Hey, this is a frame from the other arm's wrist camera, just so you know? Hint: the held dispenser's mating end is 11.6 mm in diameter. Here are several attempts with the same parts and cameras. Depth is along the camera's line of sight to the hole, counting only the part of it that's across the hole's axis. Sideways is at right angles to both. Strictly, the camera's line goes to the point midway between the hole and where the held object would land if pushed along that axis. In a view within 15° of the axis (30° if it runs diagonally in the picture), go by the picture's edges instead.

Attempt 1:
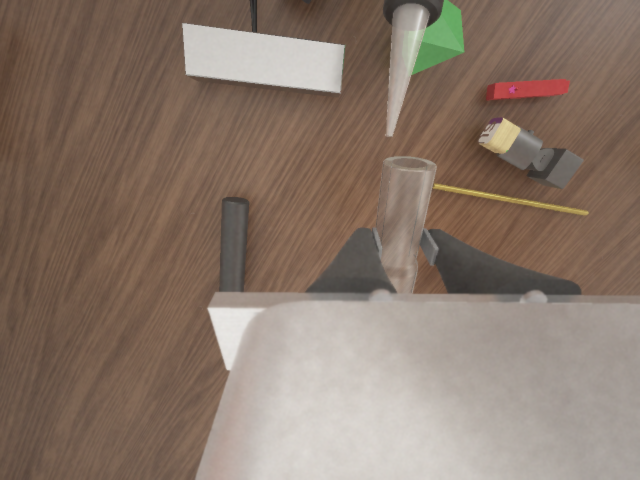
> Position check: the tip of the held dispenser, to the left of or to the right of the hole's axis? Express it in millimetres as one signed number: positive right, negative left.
-8.3
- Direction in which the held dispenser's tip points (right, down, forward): [-0.15, 0.97, 0.16]

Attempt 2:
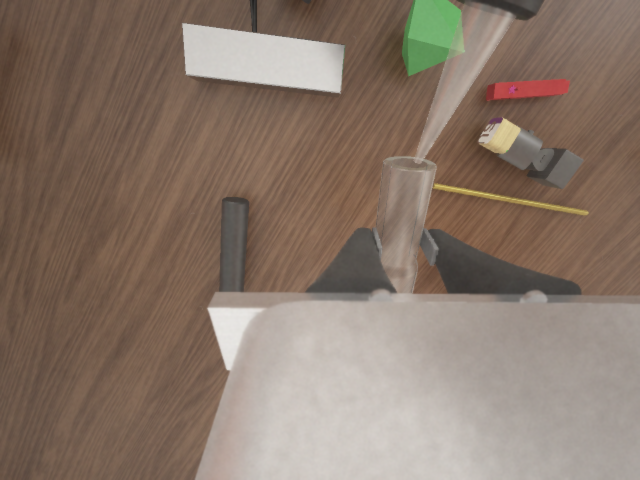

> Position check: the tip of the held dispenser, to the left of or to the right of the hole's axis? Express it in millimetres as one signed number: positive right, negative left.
2.3
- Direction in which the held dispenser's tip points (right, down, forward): [-0.23, 0.74, 0.64]

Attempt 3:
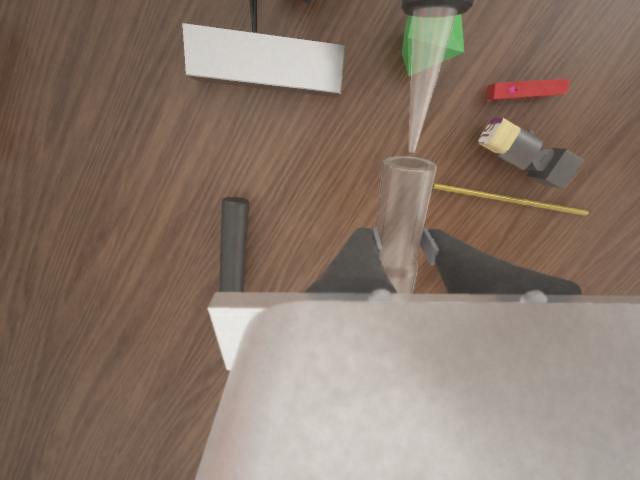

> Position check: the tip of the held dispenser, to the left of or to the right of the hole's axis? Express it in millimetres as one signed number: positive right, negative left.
0.0
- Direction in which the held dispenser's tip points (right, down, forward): [-0.02, 0.86, 0.50]

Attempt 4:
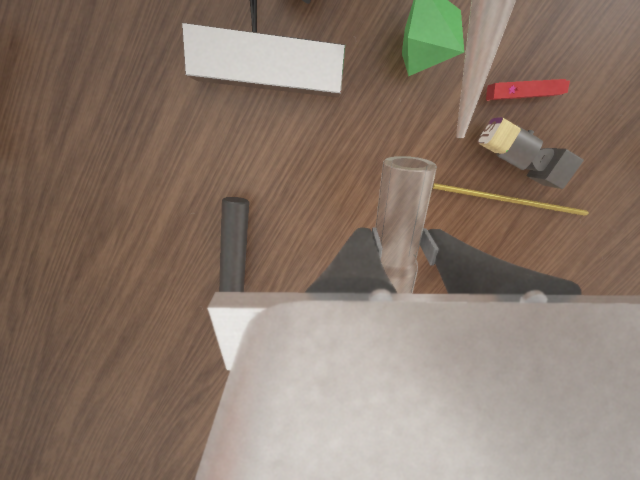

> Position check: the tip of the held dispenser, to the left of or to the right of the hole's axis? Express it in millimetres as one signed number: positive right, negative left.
14.0
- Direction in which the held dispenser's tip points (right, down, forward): [-0.06, 0.91, 0.41]

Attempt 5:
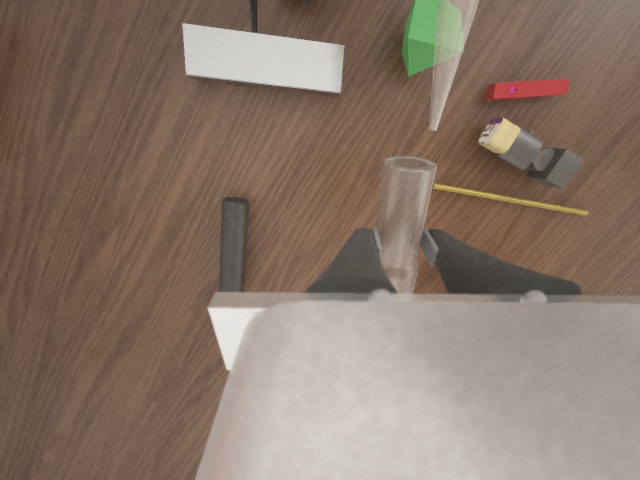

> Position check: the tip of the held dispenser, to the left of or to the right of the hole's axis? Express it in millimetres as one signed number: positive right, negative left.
5.5
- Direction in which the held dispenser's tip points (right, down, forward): [-0.04, 0.88, 0.48]

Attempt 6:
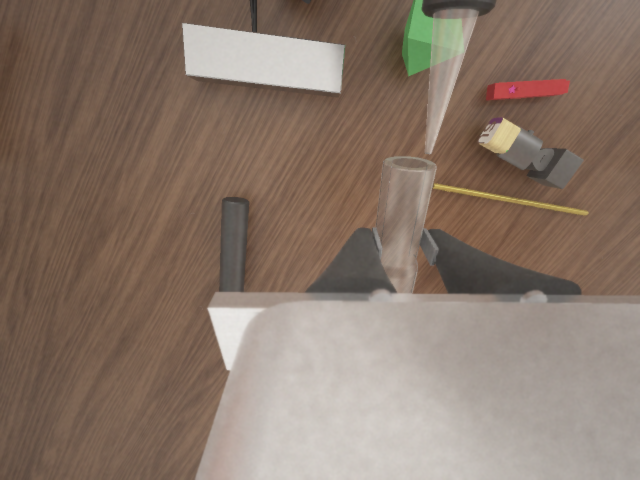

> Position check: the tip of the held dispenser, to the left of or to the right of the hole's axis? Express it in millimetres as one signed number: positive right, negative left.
5.5
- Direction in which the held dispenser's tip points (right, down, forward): [-0.02, 0.86, 0.50]

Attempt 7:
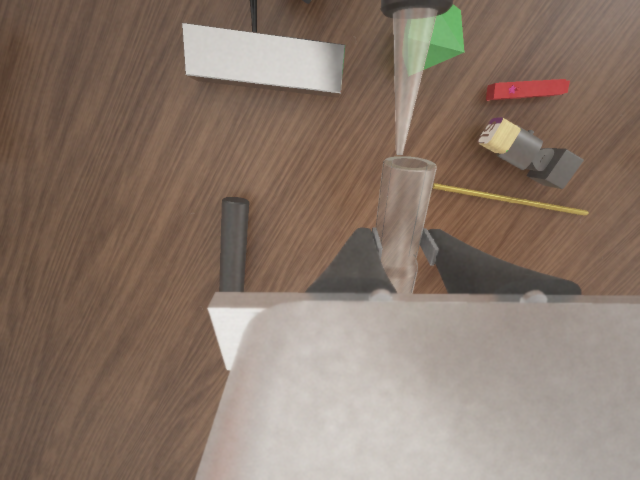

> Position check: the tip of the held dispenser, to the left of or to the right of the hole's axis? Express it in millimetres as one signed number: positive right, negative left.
-3.9
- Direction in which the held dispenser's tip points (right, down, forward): [0.01, 0.87, 0.49]

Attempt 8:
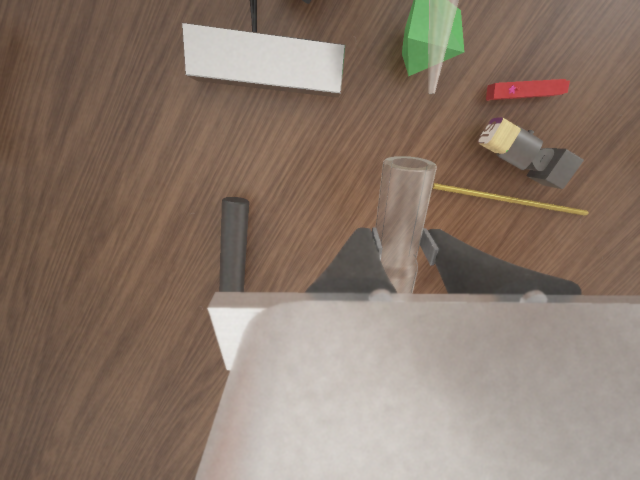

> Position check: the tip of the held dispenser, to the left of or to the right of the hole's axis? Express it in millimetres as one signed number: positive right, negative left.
3.1
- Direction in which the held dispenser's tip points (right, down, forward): [0.05, 0.83, 0.56]
